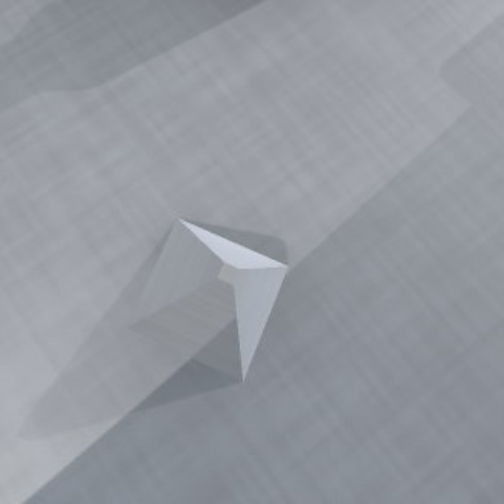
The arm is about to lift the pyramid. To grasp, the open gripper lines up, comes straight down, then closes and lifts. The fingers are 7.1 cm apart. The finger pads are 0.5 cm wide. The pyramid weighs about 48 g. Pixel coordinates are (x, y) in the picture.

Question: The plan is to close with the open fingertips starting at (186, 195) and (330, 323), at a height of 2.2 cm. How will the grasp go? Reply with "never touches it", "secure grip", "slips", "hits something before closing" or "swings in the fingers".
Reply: slips
